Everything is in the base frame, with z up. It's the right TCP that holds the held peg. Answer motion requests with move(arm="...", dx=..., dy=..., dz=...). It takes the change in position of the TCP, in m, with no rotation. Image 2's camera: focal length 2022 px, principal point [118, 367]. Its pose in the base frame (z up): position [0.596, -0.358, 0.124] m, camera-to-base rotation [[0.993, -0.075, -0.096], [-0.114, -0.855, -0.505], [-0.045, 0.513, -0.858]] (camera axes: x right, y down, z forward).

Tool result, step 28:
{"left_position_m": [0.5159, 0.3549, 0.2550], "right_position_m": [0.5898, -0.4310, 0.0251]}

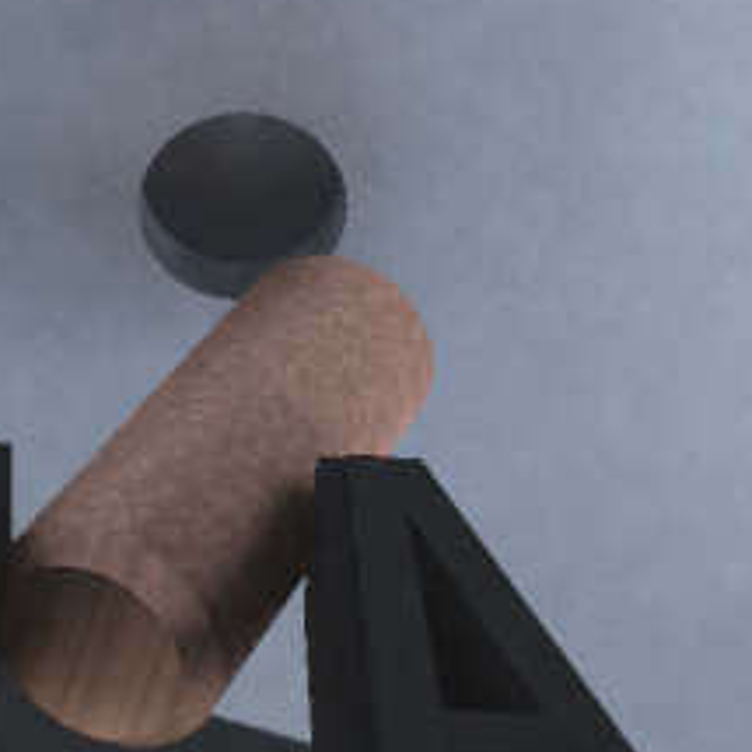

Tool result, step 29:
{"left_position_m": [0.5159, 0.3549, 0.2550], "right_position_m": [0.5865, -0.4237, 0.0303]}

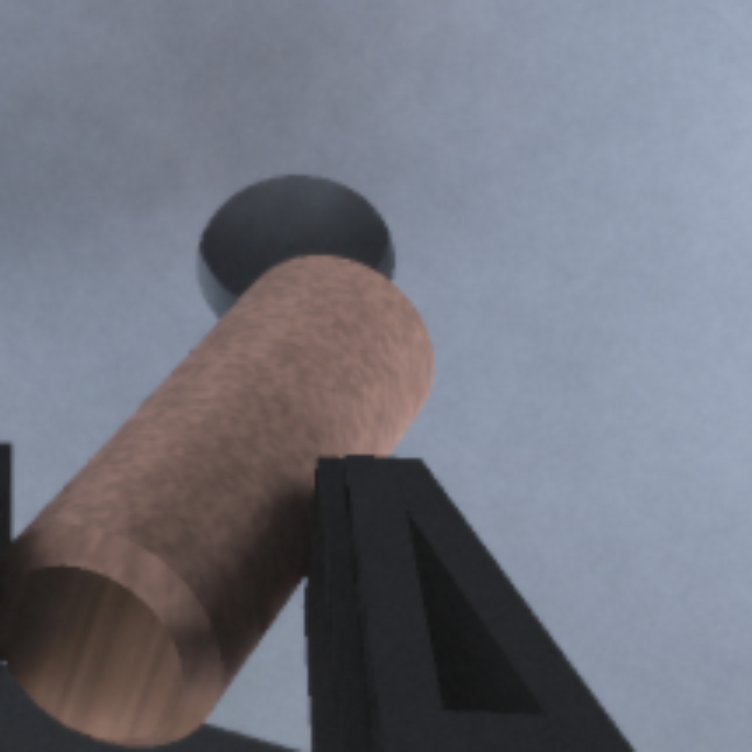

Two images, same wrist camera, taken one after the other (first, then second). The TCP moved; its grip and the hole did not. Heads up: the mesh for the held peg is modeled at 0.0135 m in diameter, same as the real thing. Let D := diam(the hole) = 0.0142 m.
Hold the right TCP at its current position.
move(arm="right", dx=0.0000, dy=0.0000, dz=0.0000)

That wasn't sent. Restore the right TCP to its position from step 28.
move(arm="right", dx=0.0033, dy=-0.0073, dz=-0.0052)
